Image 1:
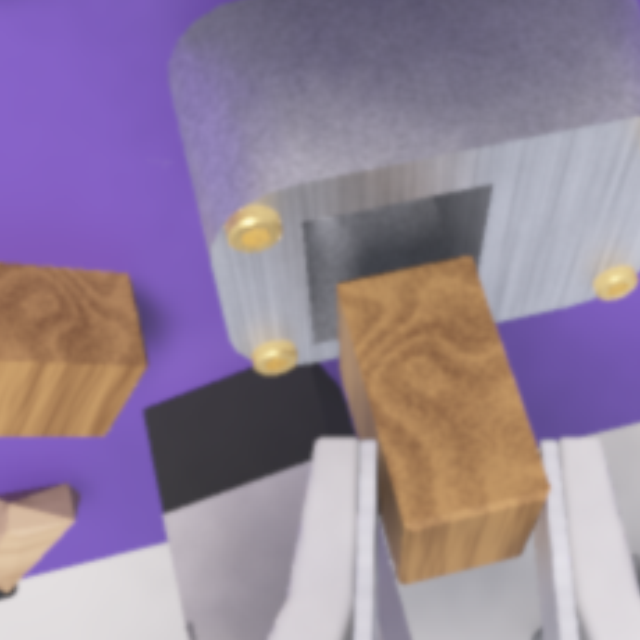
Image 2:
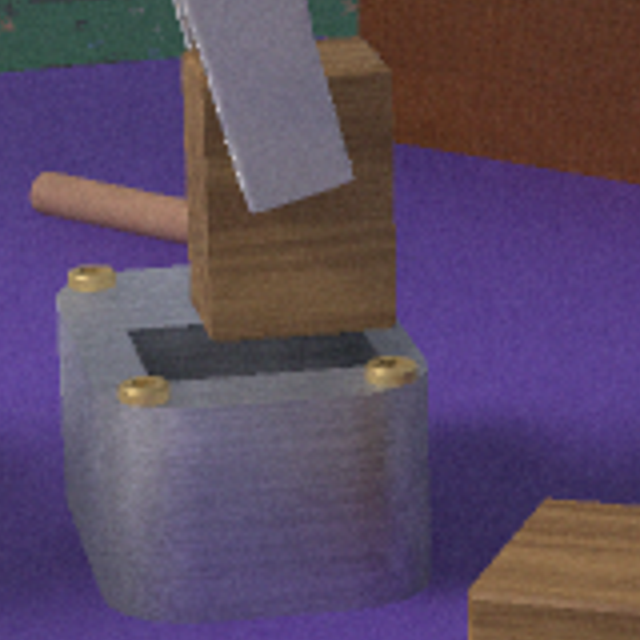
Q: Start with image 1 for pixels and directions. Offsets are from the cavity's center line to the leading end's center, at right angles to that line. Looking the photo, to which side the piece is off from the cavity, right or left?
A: Left
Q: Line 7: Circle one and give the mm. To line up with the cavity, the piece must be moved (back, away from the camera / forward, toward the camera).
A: Forward, toward the camera, 4.9 mm
